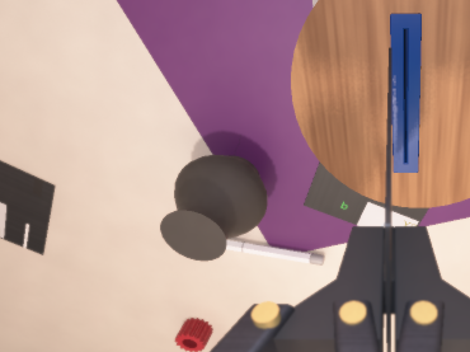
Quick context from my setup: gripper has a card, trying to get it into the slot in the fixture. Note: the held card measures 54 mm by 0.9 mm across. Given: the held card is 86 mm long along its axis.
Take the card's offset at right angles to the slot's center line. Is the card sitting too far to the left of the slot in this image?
Yes
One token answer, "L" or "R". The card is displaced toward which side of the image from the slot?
L
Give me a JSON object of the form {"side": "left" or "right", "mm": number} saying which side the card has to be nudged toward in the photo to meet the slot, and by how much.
{"side": "right", "mm": 5}
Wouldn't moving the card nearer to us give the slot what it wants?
Yes
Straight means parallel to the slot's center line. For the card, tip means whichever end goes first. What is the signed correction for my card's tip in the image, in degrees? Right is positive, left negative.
3°
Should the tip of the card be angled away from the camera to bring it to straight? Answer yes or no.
yes
